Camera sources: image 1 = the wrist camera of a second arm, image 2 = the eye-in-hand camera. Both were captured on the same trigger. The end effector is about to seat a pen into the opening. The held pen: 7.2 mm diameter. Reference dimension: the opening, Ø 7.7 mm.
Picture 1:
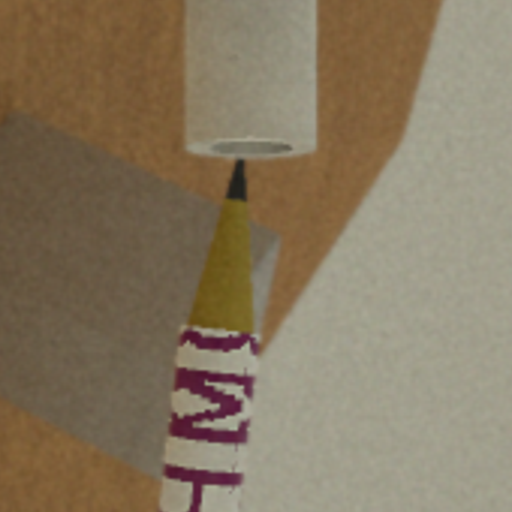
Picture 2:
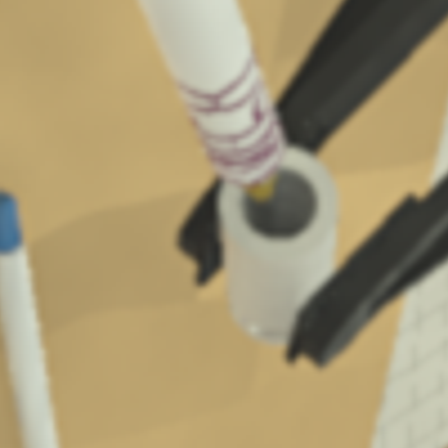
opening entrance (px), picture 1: [250, 148]
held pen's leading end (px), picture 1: [240, 158]
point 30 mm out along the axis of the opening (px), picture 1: [251, 487]
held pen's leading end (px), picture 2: [266, 202]
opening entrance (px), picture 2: [279, 203]
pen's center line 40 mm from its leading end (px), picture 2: [207, 51]
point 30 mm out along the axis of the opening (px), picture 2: [279, 109]
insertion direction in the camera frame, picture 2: [0.08, 0.27, 0.96]
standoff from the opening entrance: 1 mm
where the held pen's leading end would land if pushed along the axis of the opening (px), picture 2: [266, 204]
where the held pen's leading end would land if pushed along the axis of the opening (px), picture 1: [240, 149]

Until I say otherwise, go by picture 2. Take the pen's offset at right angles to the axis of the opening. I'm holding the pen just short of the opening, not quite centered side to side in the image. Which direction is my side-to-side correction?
Rightward.

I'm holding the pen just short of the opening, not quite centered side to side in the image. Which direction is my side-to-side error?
Leftward.

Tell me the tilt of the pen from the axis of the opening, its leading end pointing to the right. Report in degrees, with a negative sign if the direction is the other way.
7

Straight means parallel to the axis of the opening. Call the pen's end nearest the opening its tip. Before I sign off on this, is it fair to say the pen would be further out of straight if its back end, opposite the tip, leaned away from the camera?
Yes

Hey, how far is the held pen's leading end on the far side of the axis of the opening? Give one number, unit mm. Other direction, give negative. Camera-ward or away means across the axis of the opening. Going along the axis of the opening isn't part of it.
0

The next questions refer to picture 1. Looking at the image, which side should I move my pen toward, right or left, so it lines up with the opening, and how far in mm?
Right, 1 mm

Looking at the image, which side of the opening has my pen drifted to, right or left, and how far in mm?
Left, 1 mm

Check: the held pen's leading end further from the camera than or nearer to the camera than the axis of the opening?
further

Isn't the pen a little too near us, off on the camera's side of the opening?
No
